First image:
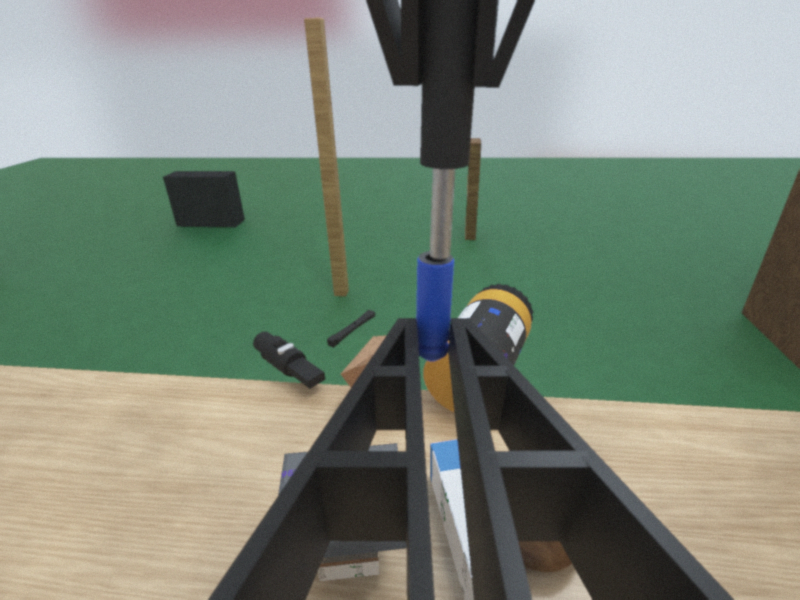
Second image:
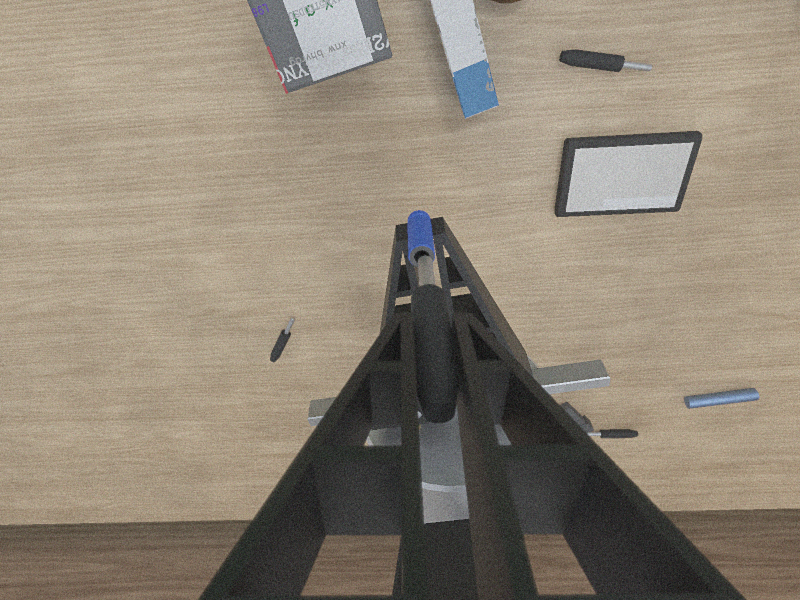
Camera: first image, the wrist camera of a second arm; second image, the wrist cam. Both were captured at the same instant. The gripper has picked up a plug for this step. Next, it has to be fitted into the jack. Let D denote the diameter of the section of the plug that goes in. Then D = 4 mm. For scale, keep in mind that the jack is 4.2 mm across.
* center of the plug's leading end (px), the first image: (439, 257)
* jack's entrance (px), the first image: (435, 257)
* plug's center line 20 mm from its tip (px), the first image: (444, 151)
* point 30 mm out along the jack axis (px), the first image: (442, 91)
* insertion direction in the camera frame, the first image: [0.00, 0.87, 0.50]
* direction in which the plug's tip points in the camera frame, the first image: [0.00, 0.87, 0.50]
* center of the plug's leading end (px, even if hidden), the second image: (425, 260)
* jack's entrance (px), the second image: (421, 256)
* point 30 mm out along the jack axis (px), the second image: (427, 325)
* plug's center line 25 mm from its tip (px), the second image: (430, 316)
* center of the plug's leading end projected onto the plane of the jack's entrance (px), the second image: (424, 259)
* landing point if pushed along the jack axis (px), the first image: (439, 260)
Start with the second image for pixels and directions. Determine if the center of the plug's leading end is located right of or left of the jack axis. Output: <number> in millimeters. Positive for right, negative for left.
0.8
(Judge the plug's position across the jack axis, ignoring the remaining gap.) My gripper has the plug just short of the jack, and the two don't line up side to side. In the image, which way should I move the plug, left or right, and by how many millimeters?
Left, 0.8 mm
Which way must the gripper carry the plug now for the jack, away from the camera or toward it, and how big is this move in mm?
Toward the camera, 1.0 mm.
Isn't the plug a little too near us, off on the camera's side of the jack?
No
